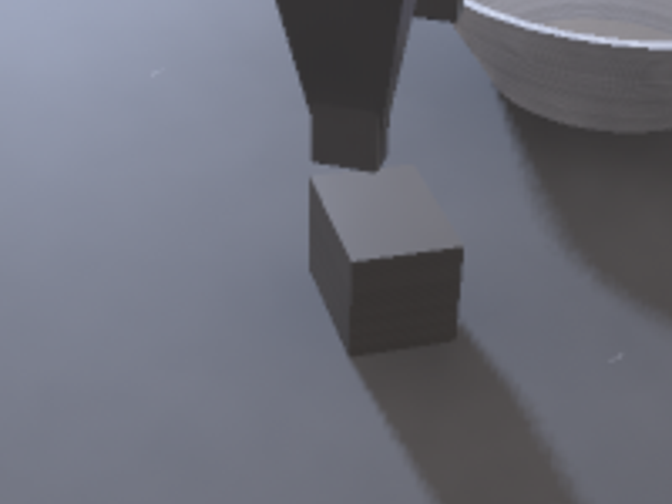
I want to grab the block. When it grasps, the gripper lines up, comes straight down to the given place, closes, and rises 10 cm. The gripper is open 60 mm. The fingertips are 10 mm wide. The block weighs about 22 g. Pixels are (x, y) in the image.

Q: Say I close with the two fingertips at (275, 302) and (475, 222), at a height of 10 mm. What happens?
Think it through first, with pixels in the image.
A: Way in: clear.
The fingers overlap it by 17 mm from their tips.
Width at the pads: 31 mm
Once gripped, the pads press on it about 5° from head-on.
Weight: about 22 g
Center of mass: (381, 257), 4 mm horizontally from the middle of where it's gripped
The pads can hold that.
Answer: It's held firmly, and lifts cleanly.
